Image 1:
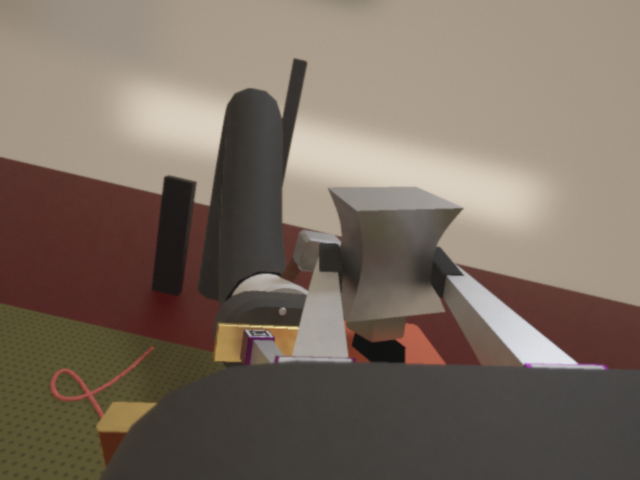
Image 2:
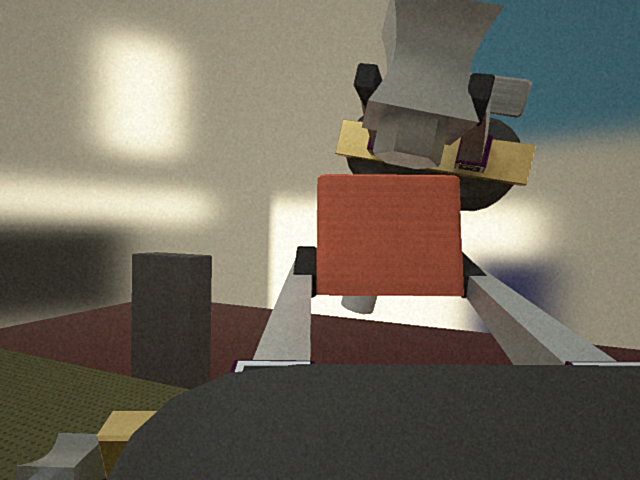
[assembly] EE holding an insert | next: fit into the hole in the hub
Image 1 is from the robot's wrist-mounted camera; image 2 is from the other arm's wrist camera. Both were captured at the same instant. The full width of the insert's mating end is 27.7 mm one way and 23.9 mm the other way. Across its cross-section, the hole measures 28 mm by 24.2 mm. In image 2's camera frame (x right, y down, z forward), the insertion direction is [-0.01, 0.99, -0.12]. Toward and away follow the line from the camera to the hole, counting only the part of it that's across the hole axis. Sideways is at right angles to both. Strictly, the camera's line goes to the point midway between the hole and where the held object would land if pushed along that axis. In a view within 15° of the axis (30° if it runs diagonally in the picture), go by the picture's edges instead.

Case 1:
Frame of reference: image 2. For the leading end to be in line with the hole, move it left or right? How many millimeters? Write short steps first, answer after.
Leading end at (405,160), hole at (392,187)
Gap along the axis ≈ 10.5 mm
Pushed straight in, it lands at (406,186)
Its miss has a component of 13.6 px right
Scale that way ≈ 2.54 px/mm
Offset = 13.6 / 2.54 = 5.4 mm
Final answer: left, 5.4 mm

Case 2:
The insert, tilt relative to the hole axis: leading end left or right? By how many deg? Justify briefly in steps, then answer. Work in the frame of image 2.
Leading end at (405,160)
50 mm back along its center line: (432,38)
If it were straight, that would be at (403,45)
The difference has a component of 28.7 px right
At about 2.53 px/mm, that's 28.7 / 2.53 = 11.3 mm
Its back end leans asin(11.3 / 50) = 13° that way, so its leading end points left
Final answer: left, 13 degrees

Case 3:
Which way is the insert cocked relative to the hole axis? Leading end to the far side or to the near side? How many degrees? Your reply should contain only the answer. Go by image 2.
far side, 5 degrees

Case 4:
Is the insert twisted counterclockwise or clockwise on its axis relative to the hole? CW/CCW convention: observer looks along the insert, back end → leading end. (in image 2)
clockwise

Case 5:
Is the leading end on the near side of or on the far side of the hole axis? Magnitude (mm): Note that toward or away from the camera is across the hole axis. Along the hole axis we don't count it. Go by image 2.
near side, 0.6 mm
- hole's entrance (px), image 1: (379,346)
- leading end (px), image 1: (375,324)
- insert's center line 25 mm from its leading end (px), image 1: (382,272)
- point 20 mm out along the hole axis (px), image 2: (391,139)
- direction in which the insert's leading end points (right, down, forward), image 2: [-0.21, 0.98, 0.02]
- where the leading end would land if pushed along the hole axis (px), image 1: (367,343)

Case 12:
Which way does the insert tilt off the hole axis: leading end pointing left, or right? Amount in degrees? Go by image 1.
right, 14 degrees

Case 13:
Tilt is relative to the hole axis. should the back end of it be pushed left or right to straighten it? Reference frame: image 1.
right
